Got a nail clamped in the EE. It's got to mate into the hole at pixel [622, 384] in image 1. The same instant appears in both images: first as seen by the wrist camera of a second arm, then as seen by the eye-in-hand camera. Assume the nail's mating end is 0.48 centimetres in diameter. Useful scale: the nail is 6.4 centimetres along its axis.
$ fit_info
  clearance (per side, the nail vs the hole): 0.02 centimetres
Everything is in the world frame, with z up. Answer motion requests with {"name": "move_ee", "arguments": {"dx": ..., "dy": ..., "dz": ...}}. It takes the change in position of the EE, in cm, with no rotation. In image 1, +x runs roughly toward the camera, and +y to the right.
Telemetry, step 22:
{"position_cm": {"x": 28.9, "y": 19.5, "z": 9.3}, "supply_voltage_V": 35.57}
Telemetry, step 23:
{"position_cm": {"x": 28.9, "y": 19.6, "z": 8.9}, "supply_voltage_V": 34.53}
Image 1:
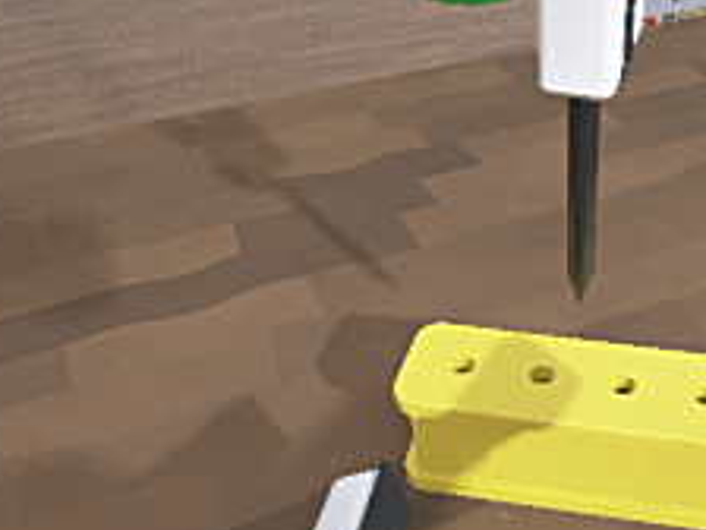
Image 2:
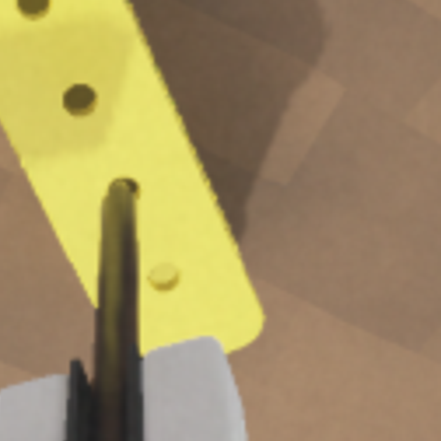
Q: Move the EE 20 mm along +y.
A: {"name": "move_ee", "arguments": {"dx": 0.0, "dy": 2.0, "dz": 0.0}}
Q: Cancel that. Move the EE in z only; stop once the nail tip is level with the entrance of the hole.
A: {"name": "move_ee", "arguments": {"dx": 0.0, "dy": 0.0, "dz": -1.8}}
